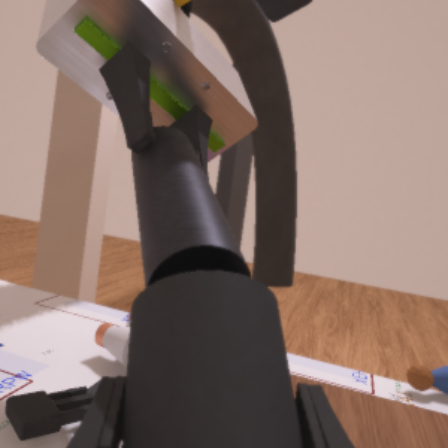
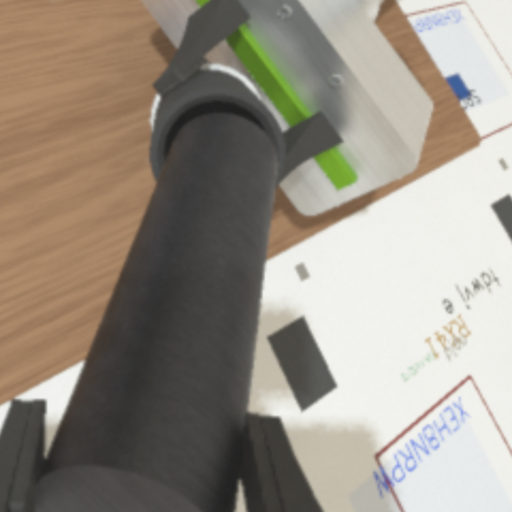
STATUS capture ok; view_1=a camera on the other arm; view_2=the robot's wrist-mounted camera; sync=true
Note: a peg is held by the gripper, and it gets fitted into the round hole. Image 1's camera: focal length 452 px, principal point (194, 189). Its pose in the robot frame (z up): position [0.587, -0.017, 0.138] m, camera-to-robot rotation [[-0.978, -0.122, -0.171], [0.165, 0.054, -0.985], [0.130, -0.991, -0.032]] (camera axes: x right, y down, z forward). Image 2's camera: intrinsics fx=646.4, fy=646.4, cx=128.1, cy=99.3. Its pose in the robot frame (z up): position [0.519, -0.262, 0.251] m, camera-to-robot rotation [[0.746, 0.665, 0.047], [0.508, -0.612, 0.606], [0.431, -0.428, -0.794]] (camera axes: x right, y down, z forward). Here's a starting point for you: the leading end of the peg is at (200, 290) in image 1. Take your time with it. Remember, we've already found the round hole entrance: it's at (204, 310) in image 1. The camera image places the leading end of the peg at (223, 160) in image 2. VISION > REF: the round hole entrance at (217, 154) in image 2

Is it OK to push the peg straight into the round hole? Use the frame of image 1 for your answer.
Not yet. Tilt the peg's back end 9 degrees right and 20 degrees to the near side, pivoting on its tip. Shift the peg 1.0 mm right and 1.0 mm to the far side. Then guide it straight in.

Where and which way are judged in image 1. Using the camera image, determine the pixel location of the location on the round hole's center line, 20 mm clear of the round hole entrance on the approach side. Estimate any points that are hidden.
(201, 252)

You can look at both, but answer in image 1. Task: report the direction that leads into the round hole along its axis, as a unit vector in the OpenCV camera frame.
[0.03, 0.72, -0.69]

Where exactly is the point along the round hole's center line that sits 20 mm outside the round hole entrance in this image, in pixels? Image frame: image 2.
(222, 171)

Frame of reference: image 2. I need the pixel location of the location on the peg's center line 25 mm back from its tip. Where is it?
(210, 211)

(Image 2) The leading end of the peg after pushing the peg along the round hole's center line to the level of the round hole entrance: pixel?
(221, 155)

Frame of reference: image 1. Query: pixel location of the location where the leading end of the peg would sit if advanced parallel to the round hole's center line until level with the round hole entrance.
(200, 309)
